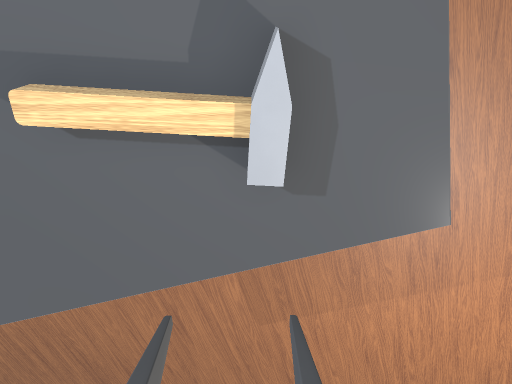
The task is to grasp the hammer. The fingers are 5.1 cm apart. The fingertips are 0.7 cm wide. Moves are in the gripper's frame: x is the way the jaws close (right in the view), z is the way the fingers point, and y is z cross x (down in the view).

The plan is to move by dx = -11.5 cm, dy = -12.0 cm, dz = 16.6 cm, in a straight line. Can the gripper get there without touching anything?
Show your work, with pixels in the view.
Path of the gripper's tip: (231, 319) to (76, 8)
Height above the table: 17.4 cm to 0.8 cm
Nothing is in the way.
Answer: Yes
